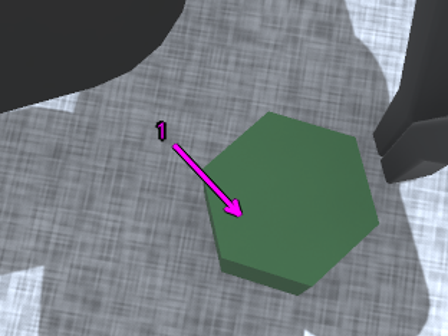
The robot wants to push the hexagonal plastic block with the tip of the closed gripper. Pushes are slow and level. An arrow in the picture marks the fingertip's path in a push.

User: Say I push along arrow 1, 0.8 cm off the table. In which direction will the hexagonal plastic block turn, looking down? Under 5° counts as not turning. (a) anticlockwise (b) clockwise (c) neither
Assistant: a
